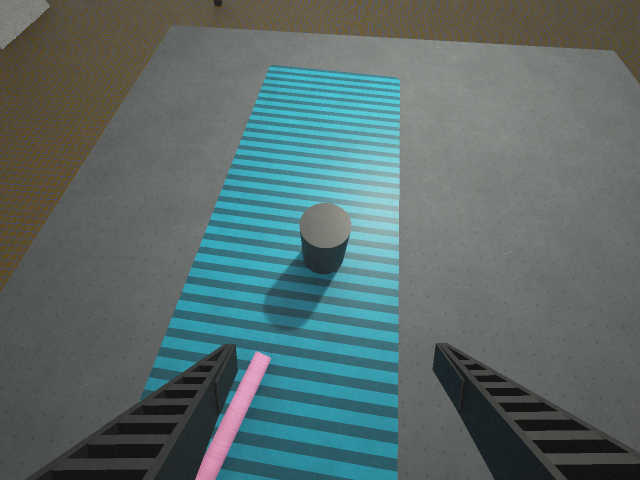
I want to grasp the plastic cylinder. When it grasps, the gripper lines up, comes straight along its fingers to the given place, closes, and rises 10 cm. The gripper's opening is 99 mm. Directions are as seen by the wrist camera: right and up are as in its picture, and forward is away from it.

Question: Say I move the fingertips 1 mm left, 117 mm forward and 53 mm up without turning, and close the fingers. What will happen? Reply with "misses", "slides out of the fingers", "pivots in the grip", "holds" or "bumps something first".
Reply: holds

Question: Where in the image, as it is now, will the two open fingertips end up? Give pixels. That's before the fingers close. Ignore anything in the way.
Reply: [275, 246] and [378, 246]

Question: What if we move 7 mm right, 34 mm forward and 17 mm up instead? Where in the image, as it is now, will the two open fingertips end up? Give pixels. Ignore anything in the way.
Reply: [265, 306] and [421, 305]

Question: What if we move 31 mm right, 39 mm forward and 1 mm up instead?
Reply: [304, 328] and [455, 328]
